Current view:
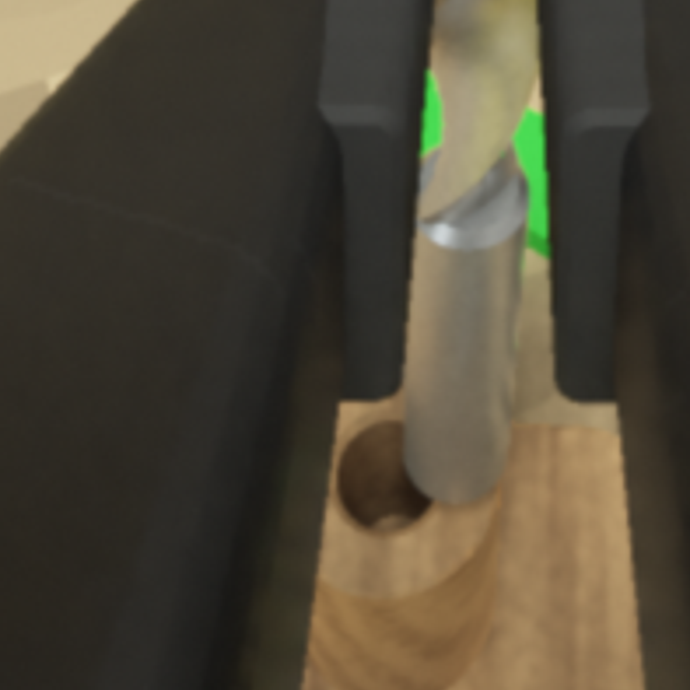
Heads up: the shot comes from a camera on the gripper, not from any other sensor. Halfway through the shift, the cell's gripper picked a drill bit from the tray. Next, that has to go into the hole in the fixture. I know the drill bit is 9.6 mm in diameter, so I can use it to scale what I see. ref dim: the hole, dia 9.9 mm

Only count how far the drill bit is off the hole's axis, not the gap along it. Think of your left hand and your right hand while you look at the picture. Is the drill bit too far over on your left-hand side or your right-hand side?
It's too far over on the right-hand side.
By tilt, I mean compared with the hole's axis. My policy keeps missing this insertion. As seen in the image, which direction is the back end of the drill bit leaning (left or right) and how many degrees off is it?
Right, 2 degrees
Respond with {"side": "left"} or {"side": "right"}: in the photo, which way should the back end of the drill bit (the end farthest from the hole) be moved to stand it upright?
{"side": "left"}
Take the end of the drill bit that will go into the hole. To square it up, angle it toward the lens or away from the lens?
Away from the lens
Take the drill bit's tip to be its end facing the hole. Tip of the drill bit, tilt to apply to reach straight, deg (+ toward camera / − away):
-3°
